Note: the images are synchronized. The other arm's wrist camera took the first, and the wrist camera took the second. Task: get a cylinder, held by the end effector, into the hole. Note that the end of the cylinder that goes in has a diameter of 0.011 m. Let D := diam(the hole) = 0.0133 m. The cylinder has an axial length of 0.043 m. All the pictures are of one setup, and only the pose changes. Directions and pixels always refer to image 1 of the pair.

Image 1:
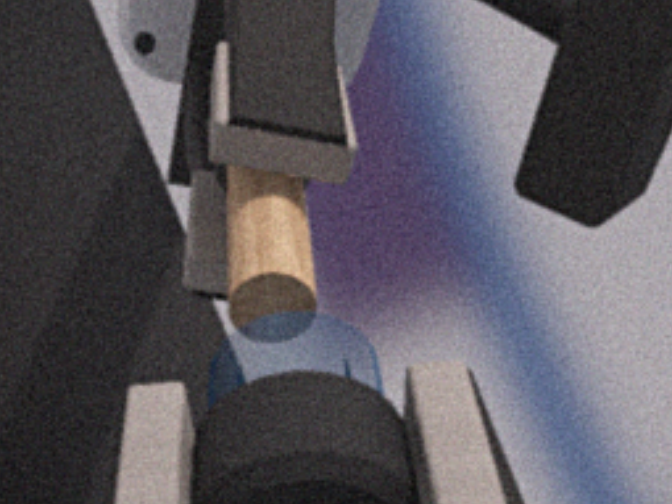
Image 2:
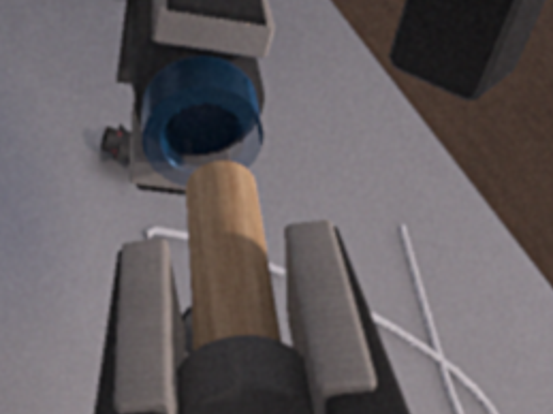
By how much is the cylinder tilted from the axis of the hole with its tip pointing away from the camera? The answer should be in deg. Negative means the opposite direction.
0
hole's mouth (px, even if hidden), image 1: [294, 378]

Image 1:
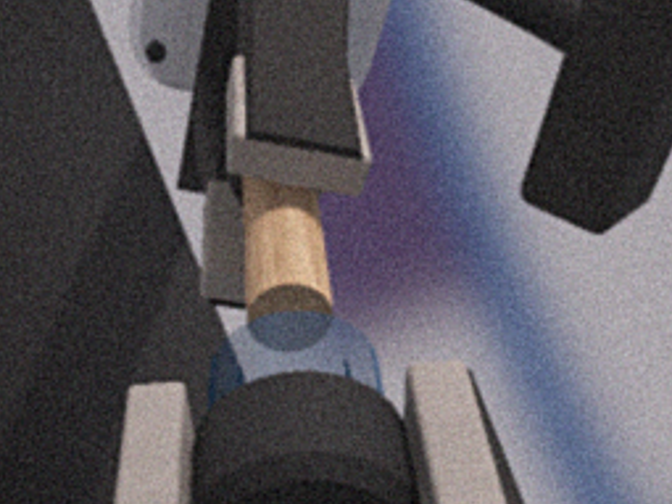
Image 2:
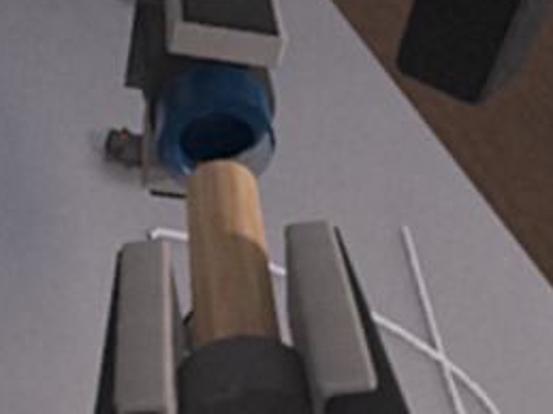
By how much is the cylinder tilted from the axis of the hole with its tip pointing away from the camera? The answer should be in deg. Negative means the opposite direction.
0
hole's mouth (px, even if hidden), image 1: [294, 378]

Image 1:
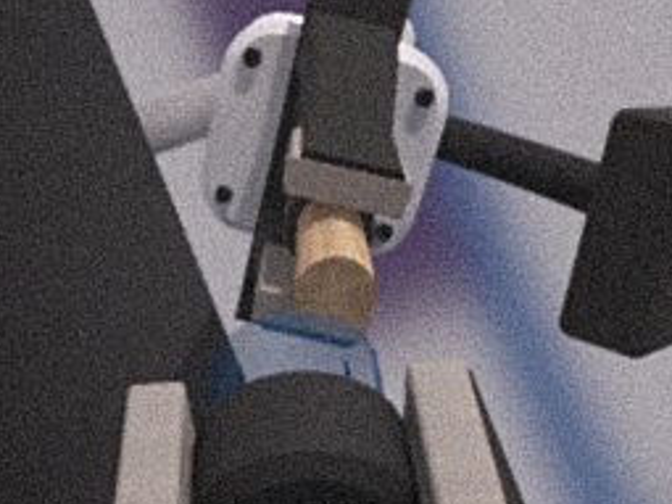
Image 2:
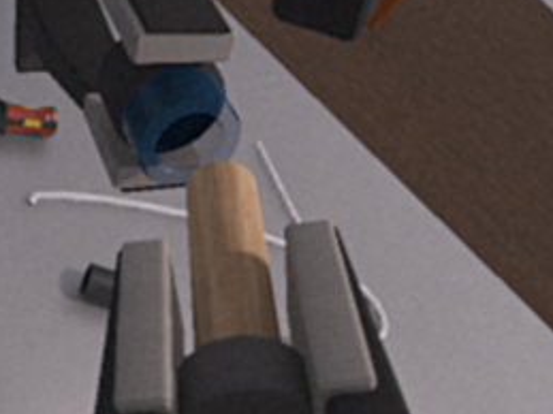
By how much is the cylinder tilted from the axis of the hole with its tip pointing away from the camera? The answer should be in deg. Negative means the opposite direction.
-18
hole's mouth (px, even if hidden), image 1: [294, 378]

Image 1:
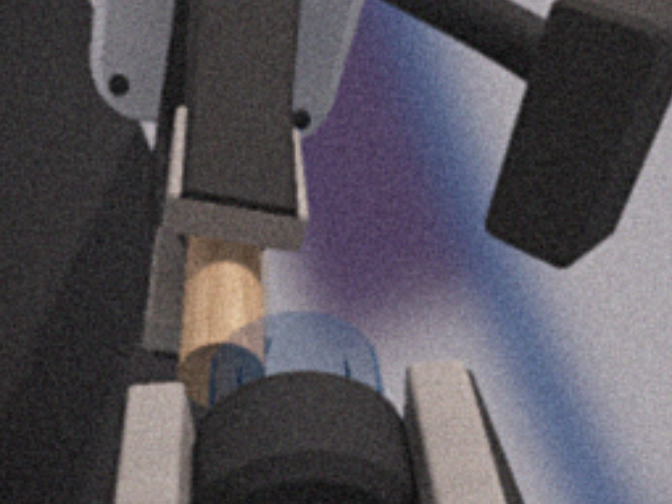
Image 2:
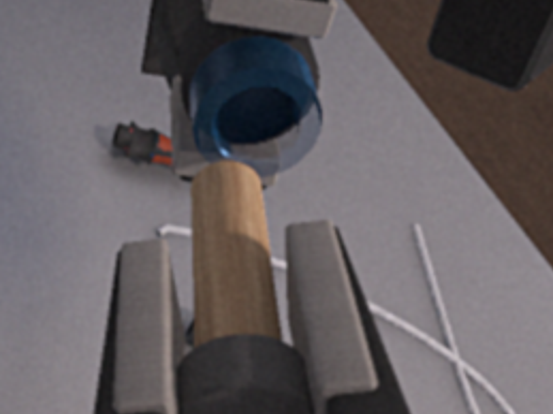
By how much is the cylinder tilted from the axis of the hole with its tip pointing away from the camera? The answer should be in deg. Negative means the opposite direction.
-1
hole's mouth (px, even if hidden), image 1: [294, 378]

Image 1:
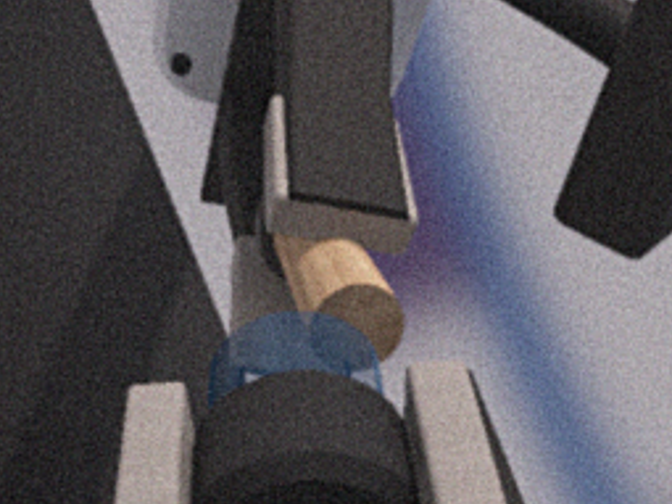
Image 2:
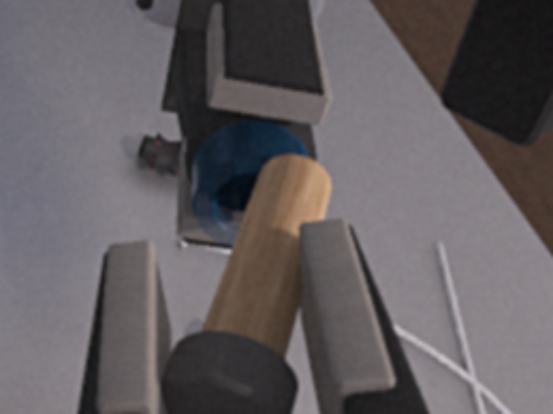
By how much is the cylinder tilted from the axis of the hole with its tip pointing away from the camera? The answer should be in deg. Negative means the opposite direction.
-15
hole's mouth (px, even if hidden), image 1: [294, 378]
